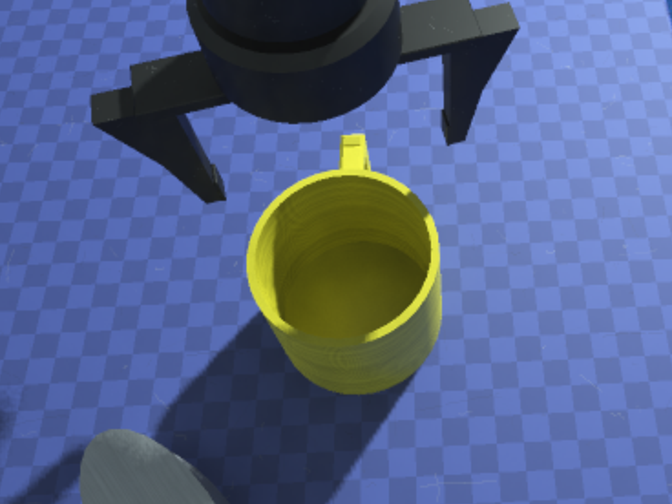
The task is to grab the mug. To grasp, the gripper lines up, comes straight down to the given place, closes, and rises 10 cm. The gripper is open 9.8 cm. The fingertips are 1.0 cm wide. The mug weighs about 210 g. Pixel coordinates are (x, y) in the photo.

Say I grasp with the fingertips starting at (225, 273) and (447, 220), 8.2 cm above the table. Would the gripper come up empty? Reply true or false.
true
